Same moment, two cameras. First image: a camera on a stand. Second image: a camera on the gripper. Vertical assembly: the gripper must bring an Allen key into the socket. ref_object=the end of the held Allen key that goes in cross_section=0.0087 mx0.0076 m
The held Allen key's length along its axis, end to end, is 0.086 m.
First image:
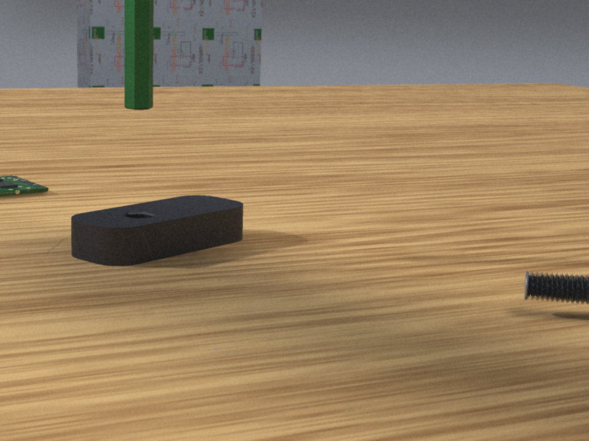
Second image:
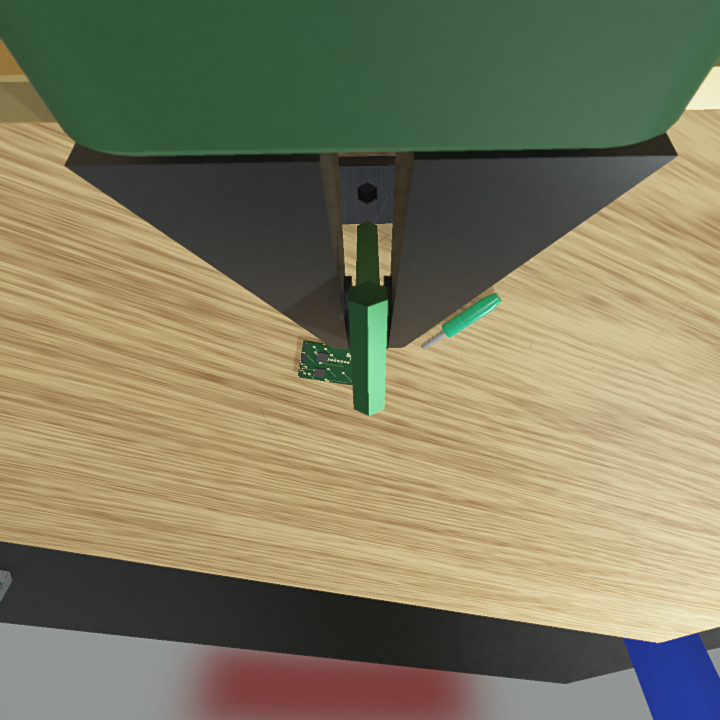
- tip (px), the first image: (138, 108)
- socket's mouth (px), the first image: (138, 215)
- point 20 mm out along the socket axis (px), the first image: (139, 151)
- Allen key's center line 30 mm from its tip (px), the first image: (139, 8)
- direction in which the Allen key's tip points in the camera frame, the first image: [-0.03, 0.98, 0.20]
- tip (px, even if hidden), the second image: (367, 230)
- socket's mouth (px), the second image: (366, 193)
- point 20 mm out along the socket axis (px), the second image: (367, 214)
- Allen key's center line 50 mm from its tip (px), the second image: (368, 311)
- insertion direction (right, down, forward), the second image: [0.01, -0.70, 0.72]
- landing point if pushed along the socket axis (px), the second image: (367, 194)
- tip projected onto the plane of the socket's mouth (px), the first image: (138, 215)

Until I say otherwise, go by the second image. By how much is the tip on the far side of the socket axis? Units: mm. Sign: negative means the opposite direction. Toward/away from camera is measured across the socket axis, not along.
0.2
